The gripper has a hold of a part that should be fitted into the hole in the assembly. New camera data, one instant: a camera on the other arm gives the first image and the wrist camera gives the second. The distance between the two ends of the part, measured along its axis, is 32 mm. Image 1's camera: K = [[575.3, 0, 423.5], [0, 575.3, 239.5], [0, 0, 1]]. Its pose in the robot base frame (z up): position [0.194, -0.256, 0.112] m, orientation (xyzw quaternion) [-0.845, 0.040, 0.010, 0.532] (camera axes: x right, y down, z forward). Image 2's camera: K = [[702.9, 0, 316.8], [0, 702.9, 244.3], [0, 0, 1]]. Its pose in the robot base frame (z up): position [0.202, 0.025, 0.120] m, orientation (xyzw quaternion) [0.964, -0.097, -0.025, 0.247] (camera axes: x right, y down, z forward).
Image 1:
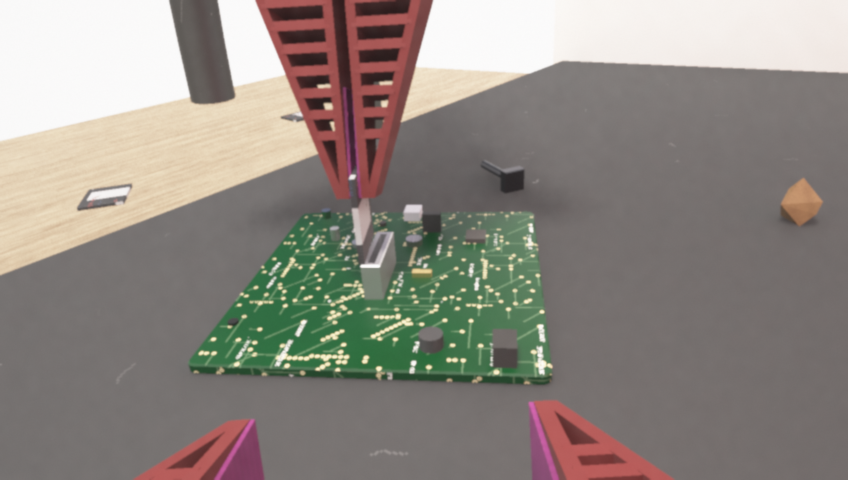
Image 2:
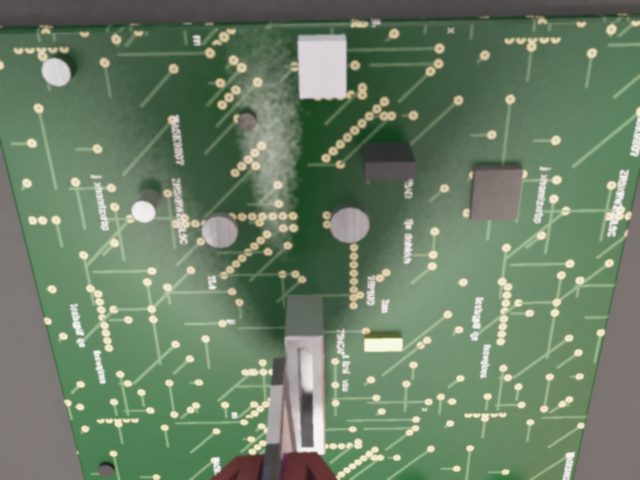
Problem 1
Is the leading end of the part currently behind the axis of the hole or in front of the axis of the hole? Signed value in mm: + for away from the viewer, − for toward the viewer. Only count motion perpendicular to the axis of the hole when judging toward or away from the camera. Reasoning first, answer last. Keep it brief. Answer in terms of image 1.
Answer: Image 1: leading end at [366, 249], hole at [377, 247]
Image 2: leading end at [286, 407], hole at [306, 399]
Let g be the gap along the axis, d the offset away from image 1's camera, and s the offset to the right in image 1
s ≈ -4.1 mm
In image 1 it looks -0.2 mm out along the axis: 0.9 g + 0.44 d = -0.2
In image 2 it looks 1.5 mm out along the axis: 0.66 g - 0.72 d - 0.22 s = 1.5
Solving: g = 0.1 mm, d = -0.7 mm
Final answer: -0.7

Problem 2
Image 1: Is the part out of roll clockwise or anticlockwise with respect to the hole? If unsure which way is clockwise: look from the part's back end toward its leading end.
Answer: Anticlockwise

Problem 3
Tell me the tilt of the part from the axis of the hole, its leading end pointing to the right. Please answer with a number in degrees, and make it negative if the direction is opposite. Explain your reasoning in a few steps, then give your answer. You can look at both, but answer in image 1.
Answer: Leading end at [366, 249]
20 mm back along its center line: [361, 199]
If it were straight, that would be at [361, 199]
The difference has a component of 0.0 px to the left
At about 2.81 px/mm, that's 0.0 / 2.81 = 0.0 mm
Its back end leans asin(0.0 / 20) = 0° that way
Final answer: 0
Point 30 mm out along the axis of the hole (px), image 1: [369, 171]
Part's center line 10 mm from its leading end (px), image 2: [283, 446]
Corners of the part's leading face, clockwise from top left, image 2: [273, 357], [284, 356], [297, 453], [287, 454]
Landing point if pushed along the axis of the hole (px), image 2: [286, 406]
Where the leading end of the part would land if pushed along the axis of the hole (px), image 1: [366, 249]
